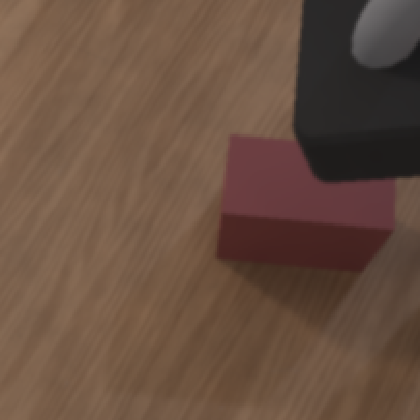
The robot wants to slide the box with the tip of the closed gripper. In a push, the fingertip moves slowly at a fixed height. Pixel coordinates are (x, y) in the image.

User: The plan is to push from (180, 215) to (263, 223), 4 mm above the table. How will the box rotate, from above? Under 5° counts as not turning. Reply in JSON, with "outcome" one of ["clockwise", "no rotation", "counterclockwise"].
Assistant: {"outcome": "no rotation"}
